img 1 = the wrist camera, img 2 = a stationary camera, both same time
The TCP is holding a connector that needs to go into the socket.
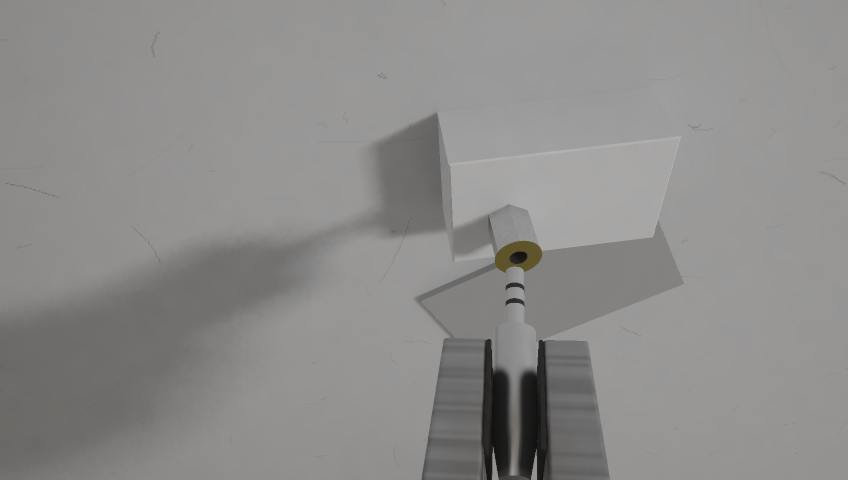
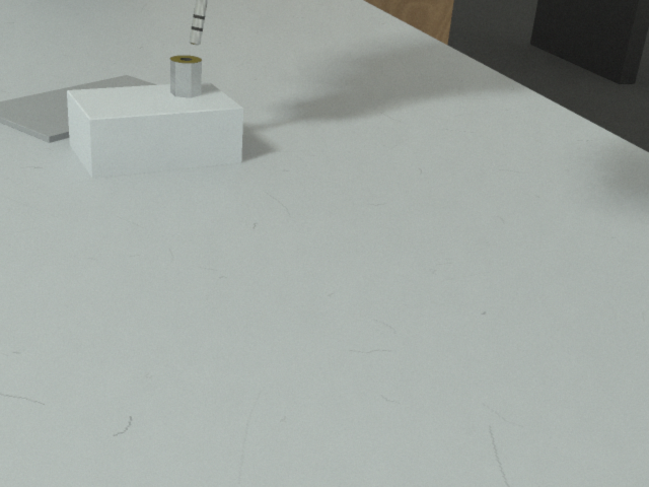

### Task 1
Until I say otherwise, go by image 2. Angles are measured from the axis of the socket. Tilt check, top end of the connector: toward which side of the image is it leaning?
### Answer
Right
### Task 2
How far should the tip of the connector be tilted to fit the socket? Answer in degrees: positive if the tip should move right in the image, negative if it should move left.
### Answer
+9°
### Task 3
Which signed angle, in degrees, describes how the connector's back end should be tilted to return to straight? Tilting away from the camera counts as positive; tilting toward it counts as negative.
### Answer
-9°
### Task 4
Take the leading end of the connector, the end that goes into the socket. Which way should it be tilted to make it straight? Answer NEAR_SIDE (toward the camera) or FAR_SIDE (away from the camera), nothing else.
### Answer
FAR_SIDE
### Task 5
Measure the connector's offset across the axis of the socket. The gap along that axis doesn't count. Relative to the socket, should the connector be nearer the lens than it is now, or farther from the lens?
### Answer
Farther
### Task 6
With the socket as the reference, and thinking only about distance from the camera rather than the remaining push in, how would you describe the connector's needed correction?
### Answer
Further from the camera
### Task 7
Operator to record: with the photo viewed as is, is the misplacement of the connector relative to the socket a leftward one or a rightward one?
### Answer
Rightward
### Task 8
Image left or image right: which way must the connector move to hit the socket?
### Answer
Image left
